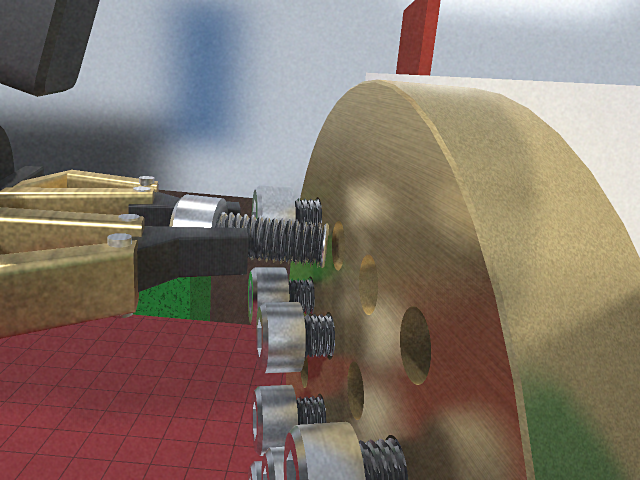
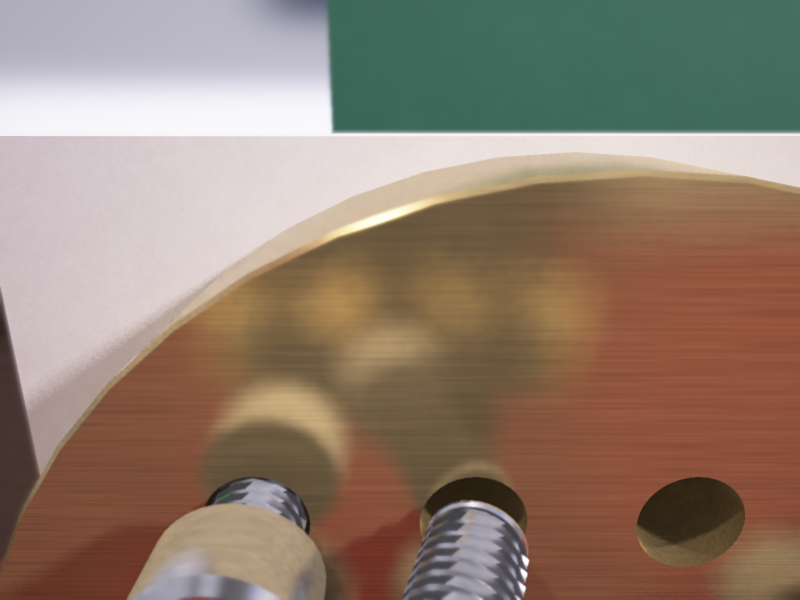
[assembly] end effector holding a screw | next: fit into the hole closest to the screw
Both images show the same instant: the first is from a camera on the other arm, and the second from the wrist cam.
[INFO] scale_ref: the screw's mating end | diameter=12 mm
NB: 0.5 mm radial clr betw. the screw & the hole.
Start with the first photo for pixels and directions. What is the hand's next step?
Swing the screw's rear end 6° down in the image and 16° toward the camera, pivoting on its tip. Then push it straight in.
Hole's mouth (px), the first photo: [338, 245]
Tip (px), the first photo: [326, 245]
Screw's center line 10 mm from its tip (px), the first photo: [288, 241]
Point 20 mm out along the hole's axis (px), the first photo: [261, 244]
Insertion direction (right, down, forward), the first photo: [0.97, 0.01, 0.23]
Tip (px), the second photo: [477, 542]
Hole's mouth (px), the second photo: [473, 523]
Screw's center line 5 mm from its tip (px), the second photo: [469, 573]
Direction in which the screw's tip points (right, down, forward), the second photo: [0.29, -0.28, 0.91]
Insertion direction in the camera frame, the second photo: [0.00, -0.30, 0.95]
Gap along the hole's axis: 3.1 mm
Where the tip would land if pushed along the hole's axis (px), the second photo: [473, 523]
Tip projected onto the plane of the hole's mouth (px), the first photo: [338, 245]
